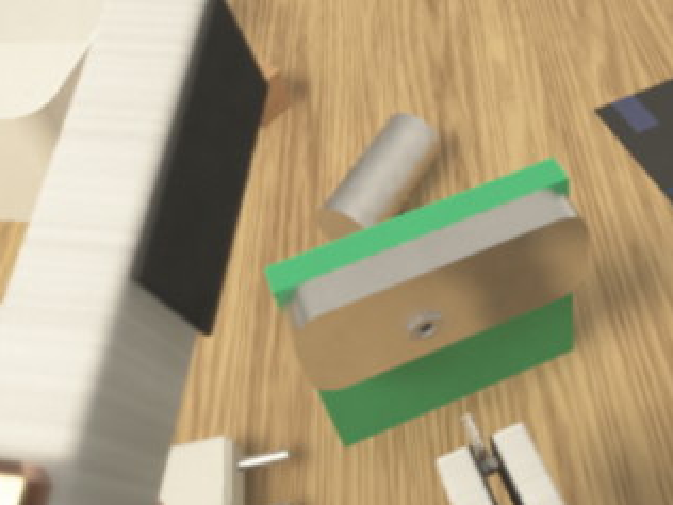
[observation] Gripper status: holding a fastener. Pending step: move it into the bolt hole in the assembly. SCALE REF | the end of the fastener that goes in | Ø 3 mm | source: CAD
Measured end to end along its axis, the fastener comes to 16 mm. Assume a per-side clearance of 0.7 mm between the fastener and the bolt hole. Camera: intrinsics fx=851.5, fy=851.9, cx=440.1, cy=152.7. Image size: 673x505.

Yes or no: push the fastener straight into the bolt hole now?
Yes. It's lined up and straight, so guide it straight in.
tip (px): (466, 417)
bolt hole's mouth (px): (426, 329)
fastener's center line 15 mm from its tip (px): (489, 467)
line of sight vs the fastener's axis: 63°
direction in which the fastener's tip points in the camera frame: [-0.36, -0.63, 0.68]
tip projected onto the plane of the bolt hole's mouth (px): (426, 329)
